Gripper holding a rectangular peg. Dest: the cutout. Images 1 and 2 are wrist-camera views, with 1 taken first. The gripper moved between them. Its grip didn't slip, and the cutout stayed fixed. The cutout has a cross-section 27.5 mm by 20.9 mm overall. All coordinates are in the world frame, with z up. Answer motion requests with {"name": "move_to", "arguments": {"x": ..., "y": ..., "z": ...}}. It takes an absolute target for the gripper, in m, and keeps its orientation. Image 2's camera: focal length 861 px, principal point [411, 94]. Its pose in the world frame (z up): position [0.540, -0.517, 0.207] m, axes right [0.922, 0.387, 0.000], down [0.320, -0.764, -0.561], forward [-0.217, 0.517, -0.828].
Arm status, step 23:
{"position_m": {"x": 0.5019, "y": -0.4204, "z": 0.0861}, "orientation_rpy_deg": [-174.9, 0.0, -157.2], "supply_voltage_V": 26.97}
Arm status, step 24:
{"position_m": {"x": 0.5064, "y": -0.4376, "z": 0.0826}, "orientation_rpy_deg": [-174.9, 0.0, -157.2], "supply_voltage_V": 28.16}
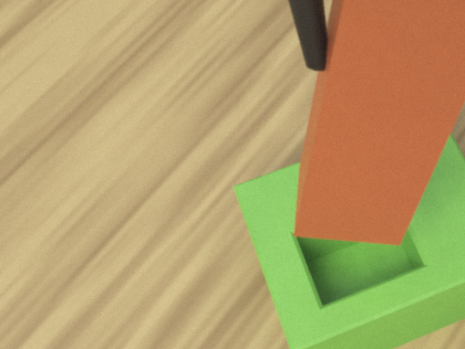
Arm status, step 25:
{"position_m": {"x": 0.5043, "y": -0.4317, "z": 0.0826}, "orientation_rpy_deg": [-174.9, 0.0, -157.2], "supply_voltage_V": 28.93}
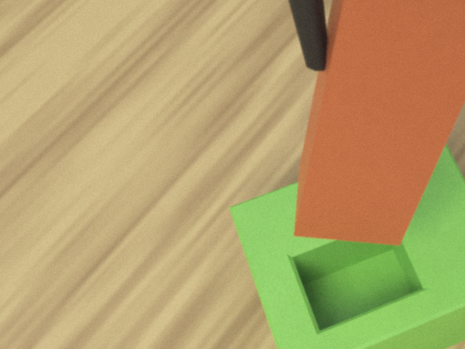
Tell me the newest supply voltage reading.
28.93 V
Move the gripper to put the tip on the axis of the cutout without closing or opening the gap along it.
{"name": "move_to", "arguments": {"x": 0.5080, "y": -0.4378, "z": 0.0826}}
